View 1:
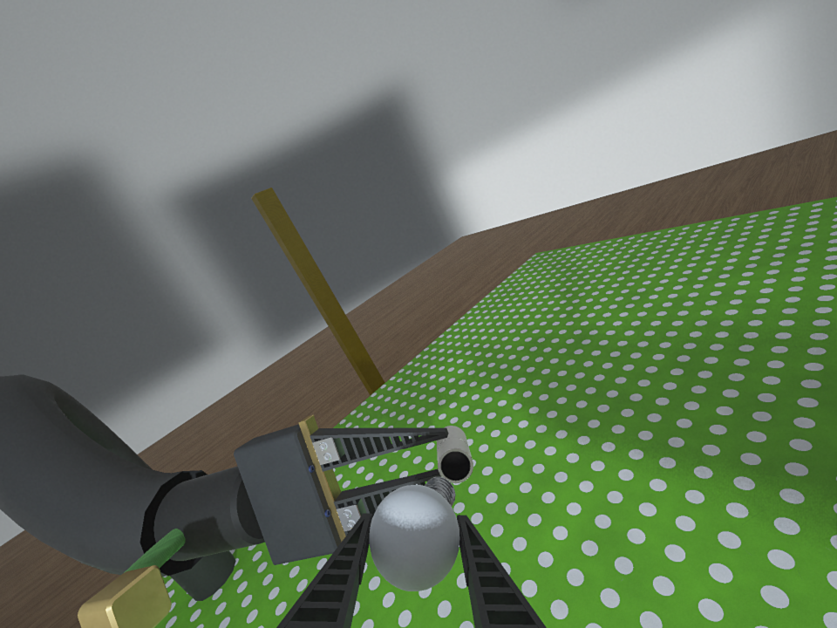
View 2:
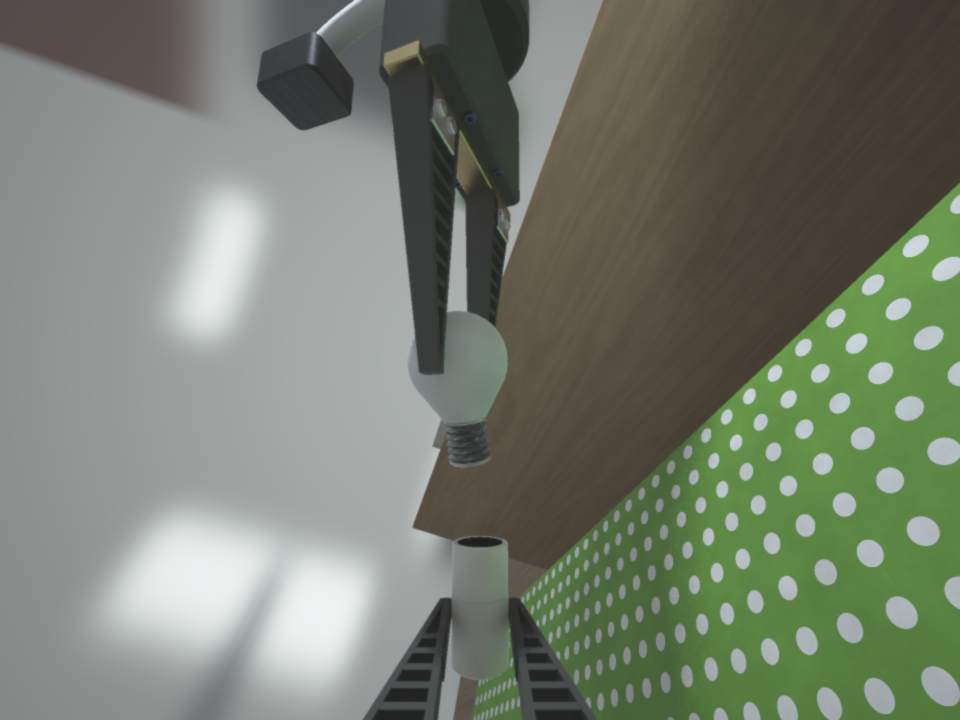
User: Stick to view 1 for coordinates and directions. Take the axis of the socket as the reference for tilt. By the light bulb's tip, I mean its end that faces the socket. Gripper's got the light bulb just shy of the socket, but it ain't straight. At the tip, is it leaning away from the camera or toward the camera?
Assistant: Away
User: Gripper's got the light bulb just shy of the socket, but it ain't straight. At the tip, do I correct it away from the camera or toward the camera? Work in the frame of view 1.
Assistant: Toward
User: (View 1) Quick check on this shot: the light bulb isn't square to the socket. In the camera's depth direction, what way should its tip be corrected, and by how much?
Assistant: Toward the camera, 3°
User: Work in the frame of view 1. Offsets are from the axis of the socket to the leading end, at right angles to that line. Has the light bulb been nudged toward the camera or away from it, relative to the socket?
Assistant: Toward it
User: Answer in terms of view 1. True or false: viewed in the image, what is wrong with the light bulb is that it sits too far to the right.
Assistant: False
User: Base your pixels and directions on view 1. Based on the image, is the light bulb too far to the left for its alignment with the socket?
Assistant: Yes
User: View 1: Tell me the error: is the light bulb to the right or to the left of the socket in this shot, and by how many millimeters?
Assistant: To the left, 10.1 millimeters
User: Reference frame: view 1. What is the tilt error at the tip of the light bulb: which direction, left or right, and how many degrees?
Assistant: Right, 18°
